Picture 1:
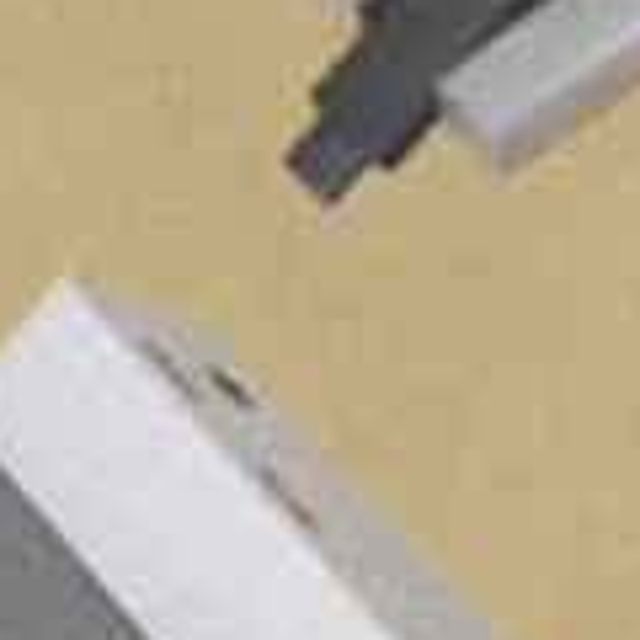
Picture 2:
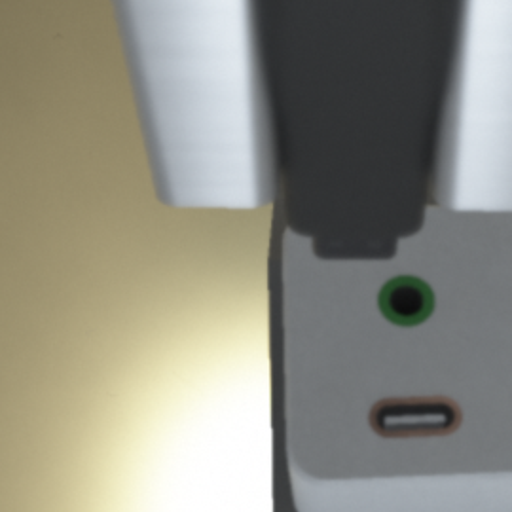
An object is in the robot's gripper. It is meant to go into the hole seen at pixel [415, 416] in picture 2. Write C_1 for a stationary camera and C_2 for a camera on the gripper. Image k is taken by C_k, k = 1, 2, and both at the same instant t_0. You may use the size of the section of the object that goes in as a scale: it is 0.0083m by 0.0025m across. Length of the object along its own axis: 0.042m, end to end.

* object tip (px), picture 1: x=305, y=184
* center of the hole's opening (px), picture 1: x=170, y=369
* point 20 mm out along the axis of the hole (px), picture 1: x=294, y=228
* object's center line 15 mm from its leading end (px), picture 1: x=396, y=80
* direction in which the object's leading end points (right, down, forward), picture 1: [-0.64, 0.76, 0.12]
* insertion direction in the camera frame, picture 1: [-0.64, 0.76, 0.12]
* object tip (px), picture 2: x=354, y=249
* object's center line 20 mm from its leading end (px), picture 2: x=356, y=131
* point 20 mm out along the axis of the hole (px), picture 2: x=426, y=343
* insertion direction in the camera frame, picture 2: [-0.01, 0.46, 0.89]
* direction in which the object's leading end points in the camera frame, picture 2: [-0.01, 0.46, 0.89]
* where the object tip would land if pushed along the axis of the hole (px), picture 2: x=353, y=344
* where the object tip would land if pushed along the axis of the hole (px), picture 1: x=169, y=340
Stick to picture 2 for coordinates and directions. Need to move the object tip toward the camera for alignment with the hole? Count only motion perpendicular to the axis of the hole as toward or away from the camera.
yes
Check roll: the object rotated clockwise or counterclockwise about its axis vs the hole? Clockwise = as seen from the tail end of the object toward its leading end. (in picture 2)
clockwise
